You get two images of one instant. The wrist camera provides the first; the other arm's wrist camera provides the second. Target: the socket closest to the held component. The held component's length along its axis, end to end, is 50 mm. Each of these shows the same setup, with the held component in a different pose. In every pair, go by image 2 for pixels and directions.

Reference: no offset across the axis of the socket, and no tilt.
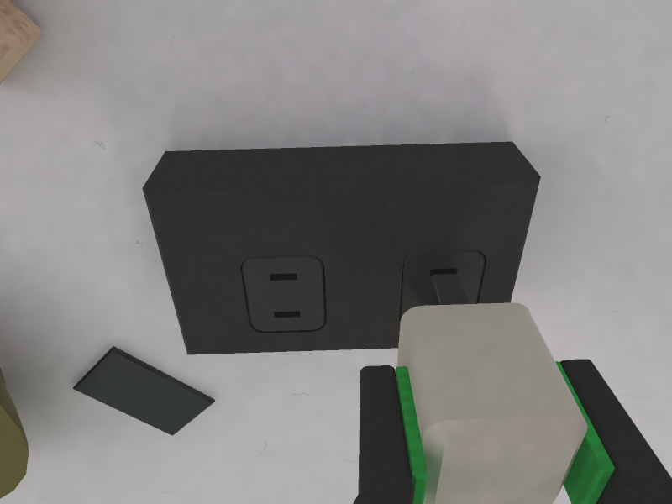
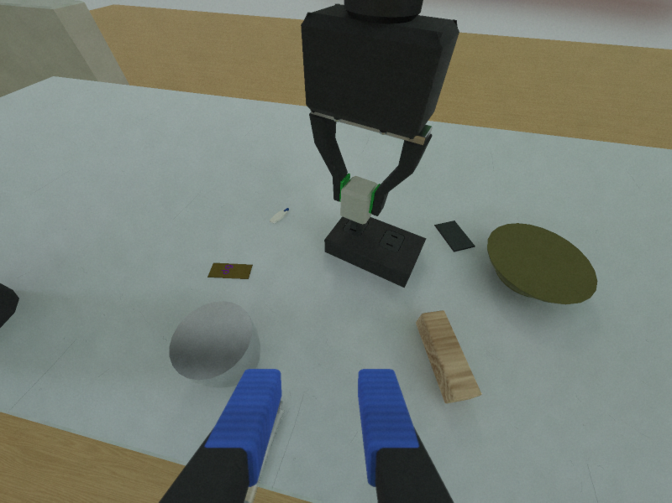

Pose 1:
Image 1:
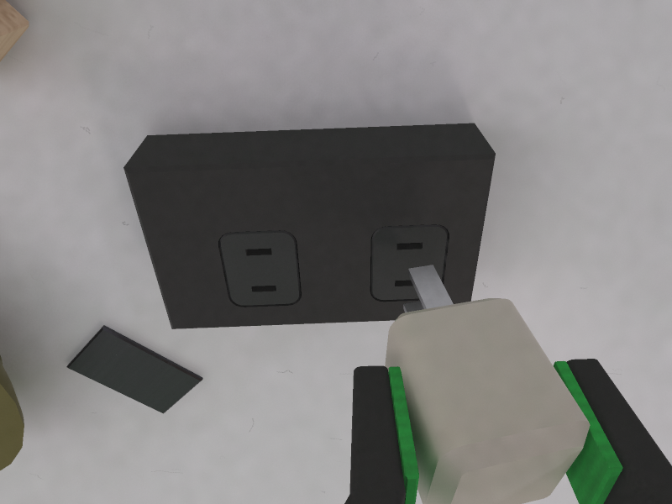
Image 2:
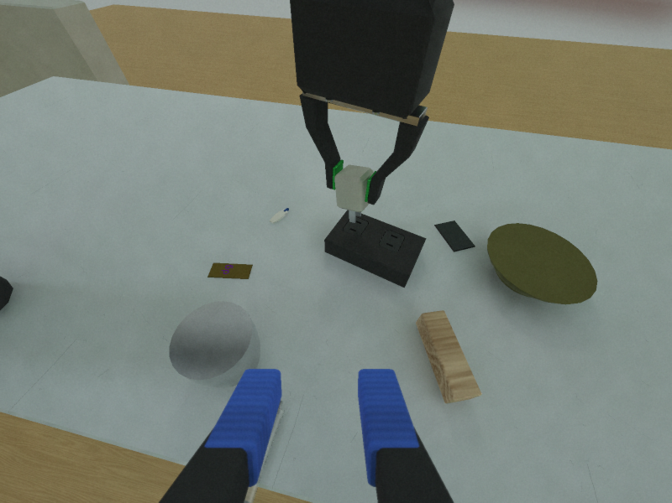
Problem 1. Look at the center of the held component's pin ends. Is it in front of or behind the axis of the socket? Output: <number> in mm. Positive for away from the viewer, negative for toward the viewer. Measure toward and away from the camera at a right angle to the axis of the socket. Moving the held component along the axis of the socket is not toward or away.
-2.5
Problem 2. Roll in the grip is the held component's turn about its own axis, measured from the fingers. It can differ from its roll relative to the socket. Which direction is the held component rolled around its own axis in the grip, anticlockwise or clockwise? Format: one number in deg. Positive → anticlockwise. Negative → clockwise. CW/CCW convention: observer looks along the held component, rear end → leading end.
-1
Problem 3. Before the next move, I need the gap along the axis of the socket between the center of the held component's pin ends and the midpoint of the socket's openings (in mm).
12.5 mm

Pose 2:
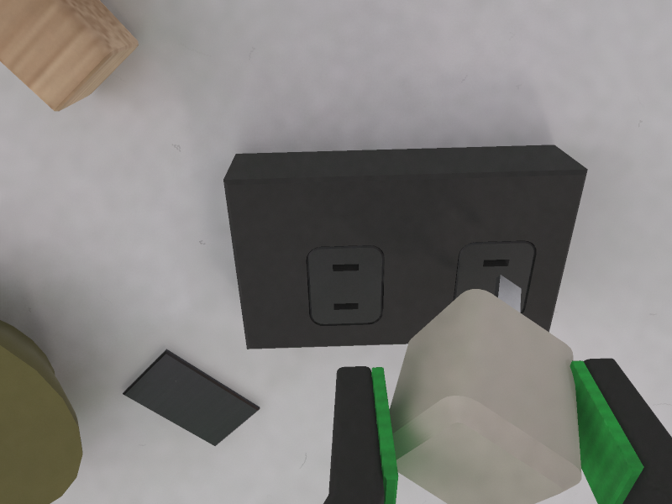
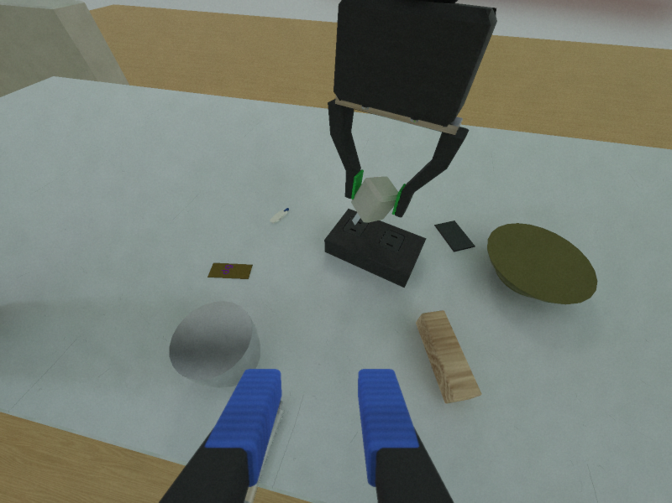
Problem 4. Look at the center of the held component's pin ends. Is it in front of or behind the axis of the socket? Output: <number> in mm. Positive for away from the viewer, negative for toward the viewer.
-3.8
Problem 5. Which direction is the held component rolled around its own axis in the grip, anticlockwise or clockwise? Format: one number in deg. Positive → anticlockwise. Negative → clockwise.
-30
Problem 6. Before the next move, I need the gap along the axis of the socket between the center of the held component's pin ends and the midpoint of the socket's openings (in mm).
10.3 mm

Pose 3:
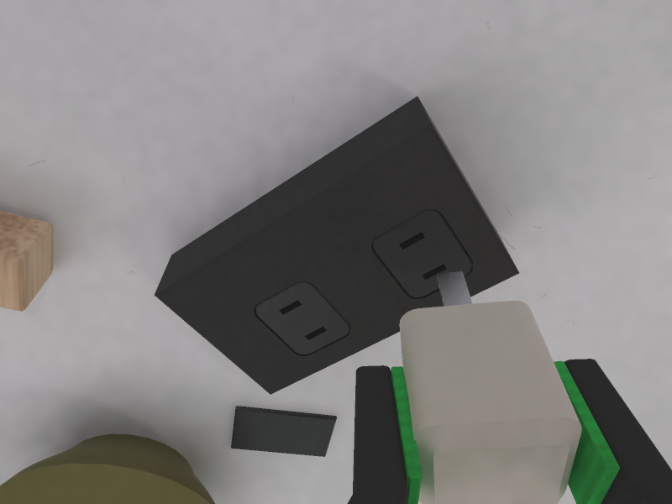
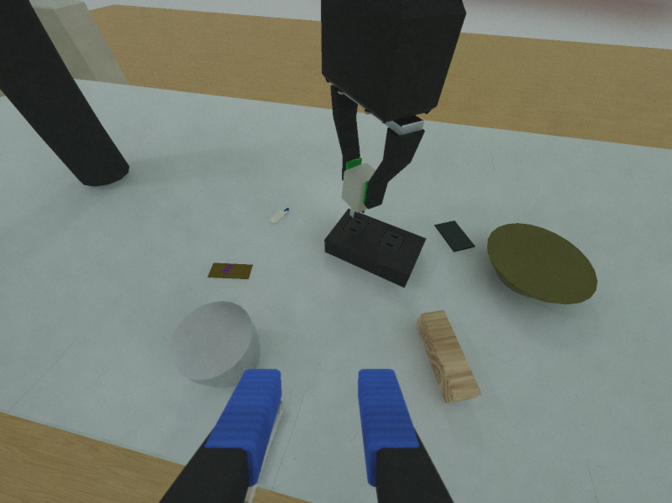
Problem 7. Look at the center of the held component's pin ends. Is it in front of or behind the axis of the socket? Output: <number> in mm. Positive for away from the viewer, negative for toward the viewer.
5.9
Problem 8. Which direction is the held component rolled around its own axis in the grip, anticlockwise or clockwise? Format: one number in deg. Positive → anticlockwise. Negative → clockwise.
7
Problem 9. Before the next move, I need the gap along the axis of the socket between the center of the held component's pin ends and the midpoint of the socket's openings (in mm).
11.7 mm

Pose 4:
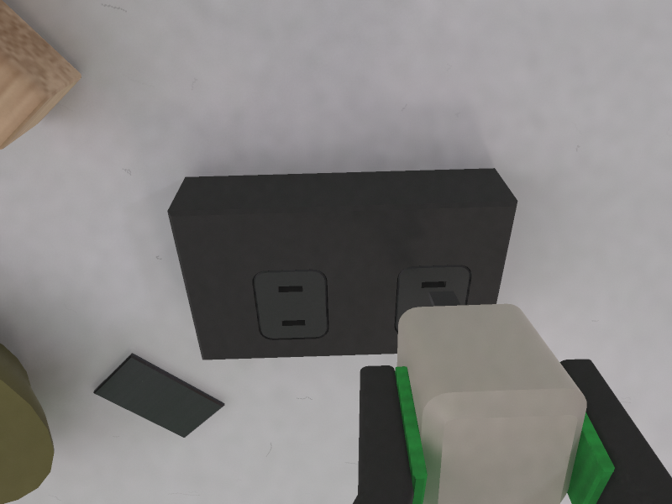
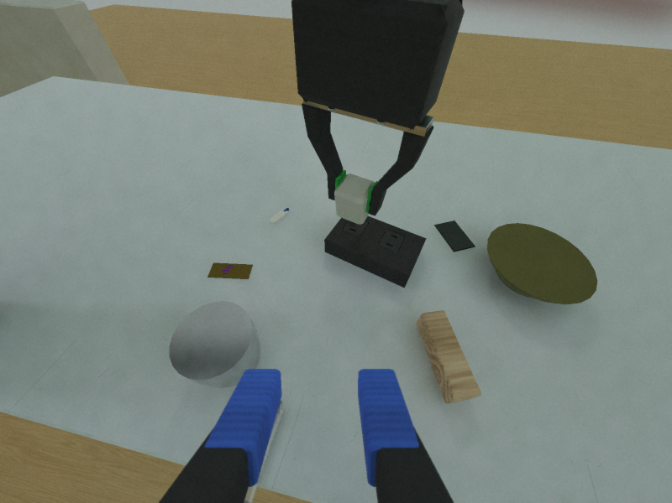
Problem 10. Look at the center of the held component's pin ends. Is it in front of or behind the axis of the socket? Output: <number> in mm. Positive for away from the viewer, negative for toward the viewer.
-5.5
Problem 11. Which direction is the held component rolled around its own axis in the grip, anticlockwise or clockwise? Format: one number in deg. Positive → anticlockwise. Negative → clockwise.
0
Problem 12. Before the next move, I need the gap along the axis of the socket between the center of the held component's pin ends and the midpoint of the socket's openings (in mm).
11.9 mm

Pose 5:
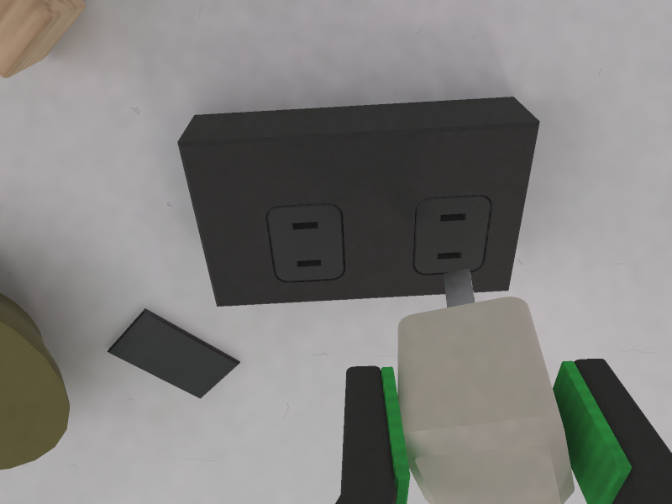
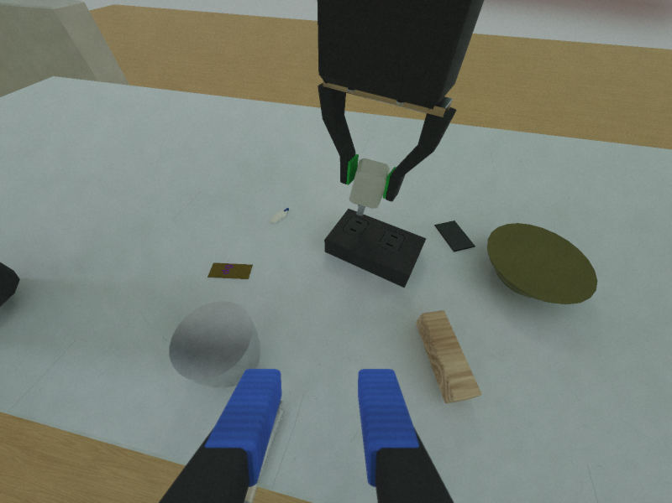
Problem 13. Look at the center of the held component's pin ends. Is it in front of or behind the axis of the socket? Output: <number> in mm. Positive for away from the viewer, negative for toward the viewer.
4.0
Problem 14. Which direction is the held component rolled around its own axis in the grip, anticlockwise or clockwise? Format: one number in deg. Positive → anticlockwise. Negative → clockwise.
20
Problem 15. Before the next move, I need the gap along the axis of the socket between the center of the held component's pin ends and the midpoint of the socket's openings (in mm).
18.1 mm
